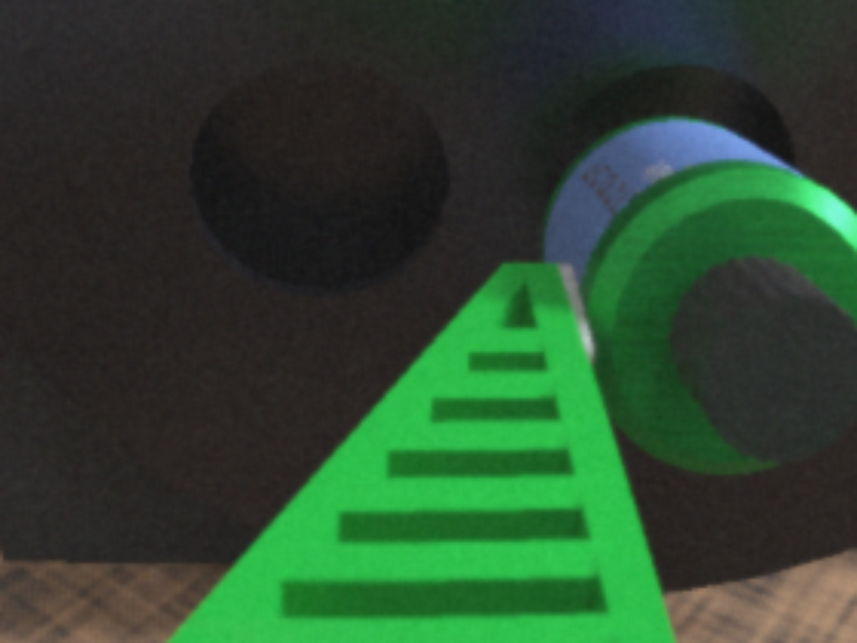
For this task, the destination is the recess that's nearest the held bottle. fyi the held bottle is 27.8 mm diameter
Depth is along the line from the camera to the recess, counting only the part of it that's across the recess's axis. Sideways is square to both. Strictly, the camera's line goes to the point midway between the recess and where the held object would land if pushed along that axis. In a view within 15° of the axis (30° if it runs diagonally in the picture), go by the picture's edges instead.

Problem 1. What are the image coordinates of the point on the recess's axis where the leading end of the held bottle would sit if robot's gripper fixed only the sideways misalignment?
[689, 221]
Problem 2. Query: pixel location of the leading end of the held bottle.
[663, 239]
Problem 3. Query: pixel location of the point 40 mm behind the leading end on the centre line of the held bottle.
[765, 353]
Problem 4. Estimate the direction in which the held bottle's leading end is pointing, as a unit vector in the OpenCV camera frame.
[-0.04, -0.32, 0.95]
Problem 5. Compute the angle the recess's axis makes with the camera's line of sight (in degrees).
29 degrees
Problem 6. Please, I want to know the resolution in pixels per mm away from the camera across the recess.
7.6
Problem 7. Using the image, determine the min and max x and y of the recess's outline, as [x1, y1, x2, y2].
[546, 65, 796, 294]
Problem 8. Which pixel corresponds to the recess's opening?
[673, 184]
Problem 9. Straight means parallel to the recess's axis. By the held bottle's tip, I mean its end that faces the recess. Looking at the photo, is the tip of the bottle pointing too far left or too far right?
It's pointing too far left.
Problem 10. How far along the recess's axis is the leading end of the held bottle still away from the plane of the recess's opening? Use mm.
9 mm
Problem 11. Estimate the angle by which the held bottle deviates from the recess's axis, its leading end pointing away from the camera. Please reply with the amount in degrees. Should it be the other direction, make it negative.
13
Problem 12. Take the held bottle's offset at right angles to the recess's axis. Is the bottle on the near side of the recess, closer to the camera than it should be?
No
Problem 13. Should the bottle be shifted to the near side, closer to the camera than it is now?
Yes
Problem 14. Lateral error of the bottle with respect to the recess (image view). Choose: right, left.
Left
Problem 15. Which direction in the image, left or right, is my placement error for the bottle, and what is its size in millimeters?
Left, 3 mm
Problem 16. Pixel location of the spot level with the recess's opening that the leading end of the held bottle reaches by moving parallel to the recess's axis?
[648, 201]
